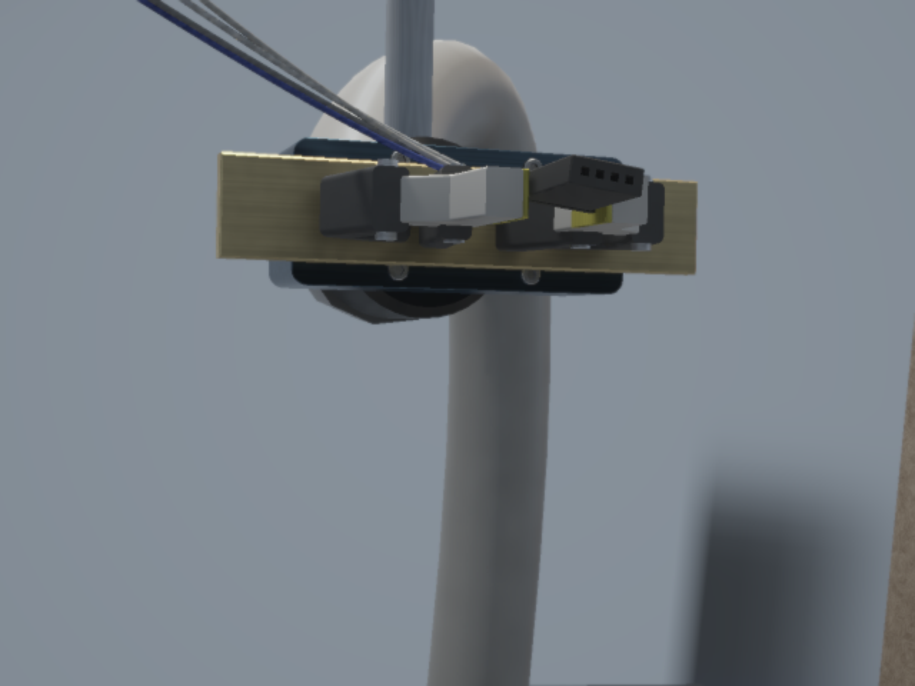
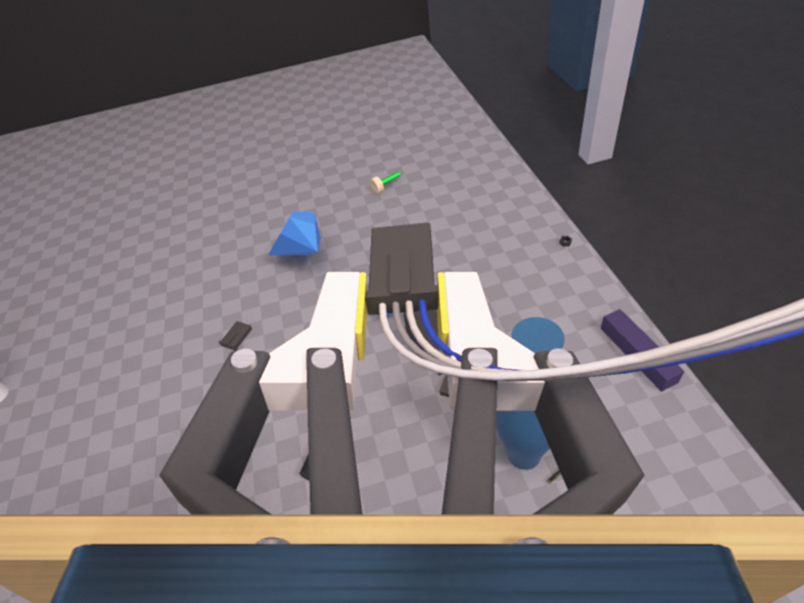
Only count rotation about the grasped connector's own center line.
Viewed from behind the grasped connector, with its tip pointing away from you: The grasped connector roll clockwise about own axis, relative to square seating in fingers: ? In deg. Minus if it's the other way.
-7
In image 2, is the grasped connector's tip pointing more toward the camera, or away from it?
Away
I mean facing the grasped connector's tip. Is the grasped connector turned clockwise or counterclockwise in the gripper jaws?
Clockwise
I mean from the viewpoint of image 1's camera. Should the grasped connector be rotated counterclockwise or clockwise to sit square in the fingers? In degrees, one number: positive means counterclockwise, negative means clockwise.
7
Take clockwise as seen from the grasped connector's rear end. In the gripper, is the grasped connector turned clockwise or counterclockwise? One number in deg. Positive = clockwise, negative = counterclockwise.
-7
